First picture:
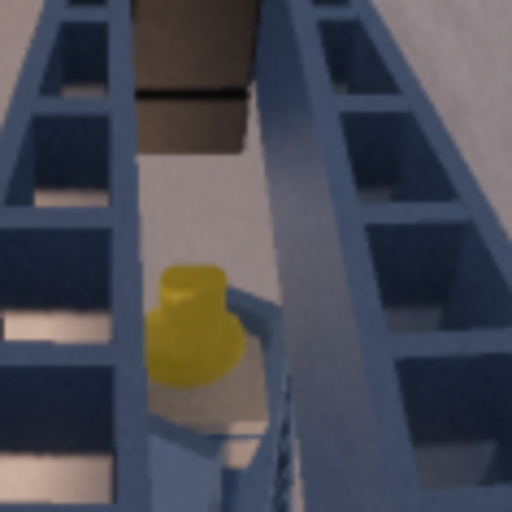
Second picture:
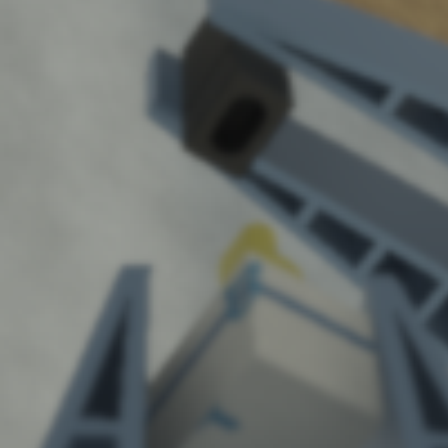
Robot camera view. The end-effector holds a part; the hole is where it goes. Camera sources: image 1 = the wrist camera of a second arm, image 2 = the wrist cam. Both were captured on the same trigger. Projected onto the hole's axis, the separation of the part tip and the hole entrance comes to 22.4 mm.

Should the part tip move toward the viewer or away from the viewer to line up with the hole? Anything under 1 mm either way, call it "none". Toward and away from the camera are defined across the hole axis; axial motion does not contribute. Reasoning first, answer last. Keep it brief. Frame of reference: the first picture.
The first picture: tip at x=193, y=277, hole at x=180, y=127
The second picture: tip at x=247, y=251, hole at x=238, y=127
Let g be the gap along the axis, d the offset away from the first picture's camera, and s the offset to the right in the first picture
s ≈ 2.7 mm
In the first picture it looks 17.0 mm out along the axis: 0.71 g - 0.71 d + 0.01 s = 17.0
In the second picture it looks 0.0 mm across the axis (right is positive): -0.87 d - 0.49 s = 0.0
Solving: g = 22.4 mm, d = -1.5 mm
=> Away
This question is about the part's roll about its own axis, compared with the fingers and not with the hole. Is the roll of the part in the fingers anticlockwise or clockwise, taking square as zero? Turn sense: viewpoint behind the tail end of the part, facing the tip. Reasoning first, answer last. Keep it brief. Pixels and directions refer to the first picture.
Across its tip, its midline runs from x=160, y=277 to x=227, y=276
Square in the fingers, that would run from x=163, y=265 to x=224, y=289
So it's rolled about 29° clockwise
=> Clockwise
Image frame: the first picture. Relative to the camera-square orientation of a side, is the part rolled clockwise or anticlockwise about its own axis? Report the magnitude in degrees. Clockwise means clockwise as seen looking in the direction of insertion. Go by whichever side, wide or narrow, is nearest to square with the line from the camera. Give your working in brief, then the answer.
Across its tip, its midline runs from x=160, y=277 to x=227, y=276
Square to the camera, that would run from x=160, y=274 to x=227, y=280
So it's rolled about 8° clockwise
=> Clockwise, 8°
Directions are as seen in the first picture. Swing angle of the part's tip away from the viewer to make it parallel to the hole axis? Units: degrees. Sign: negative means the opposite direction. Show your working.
Tip at x=193, y=277
30 mm back along its center line: x=179, y=416
If it were straight, that would be at x=179, y=416
The difference has a component of 0.0 px away from the viewer
At about 6.34 px/mm, that's 0.0 / 6.34 = 0.0 mm
Its tail end leans asin(0.0 / 30) = 0° that way
=> 0
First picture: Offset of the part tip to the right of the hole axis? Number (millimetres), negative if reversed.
2.7
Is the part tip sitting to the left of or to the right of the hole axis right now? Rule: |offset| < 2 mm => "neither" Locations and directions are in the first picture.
Right
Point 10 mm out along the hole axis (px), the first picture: x=176, y=192
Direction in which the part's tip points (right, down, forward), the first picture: [0.00, -0.79, -0.62]
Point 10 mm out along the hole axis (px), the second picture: x=241, y=167
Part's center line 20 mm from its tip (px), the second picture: x=255, y=367
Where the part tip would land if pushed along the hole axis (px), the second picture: x=239, y=151
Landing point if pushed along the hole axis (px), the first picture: x=207, y=140
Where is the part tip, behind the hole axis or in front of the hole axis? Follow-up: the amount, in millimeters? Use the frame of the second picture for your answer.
Behind, 3.1 mm
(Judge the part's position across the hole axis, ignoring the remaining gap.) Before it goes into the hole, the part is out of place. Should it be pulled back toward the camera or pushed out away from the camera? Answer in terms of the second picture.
Pulled back
